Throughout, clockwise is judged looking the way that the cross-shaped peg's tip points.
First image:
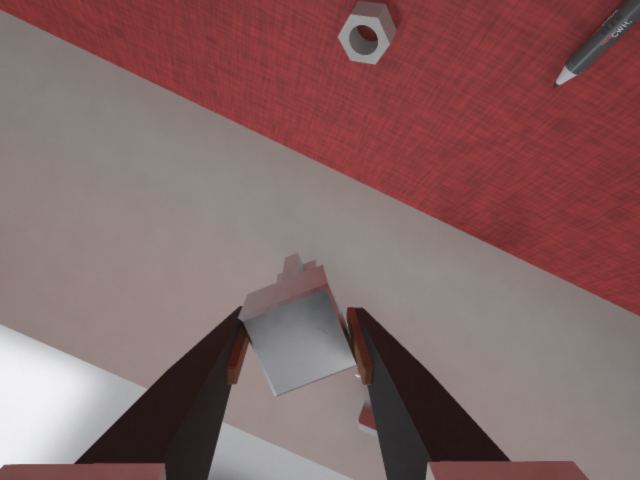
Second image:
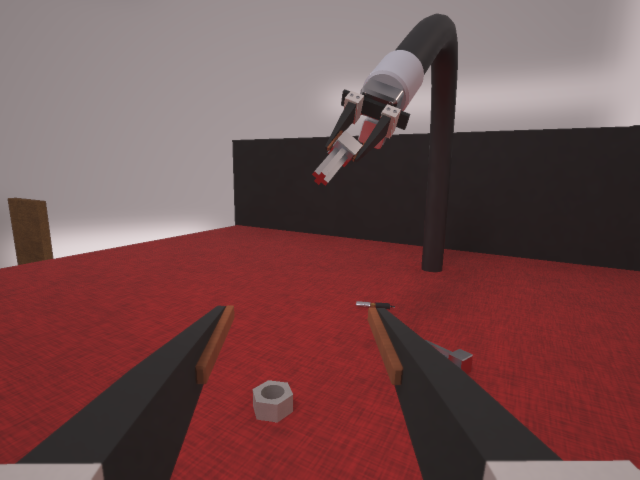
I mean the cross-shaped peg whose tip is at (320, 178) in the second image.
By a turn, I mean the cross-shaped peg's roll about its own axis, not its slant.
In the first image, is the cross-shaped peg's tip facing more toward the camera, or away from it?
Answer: Away

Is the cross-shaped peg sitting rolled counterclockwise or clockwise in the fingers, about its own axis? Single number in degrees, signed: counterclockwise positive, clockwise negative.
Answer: 23

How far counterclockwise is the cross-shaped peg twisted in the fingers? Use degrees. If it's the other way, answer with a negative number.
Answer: 23
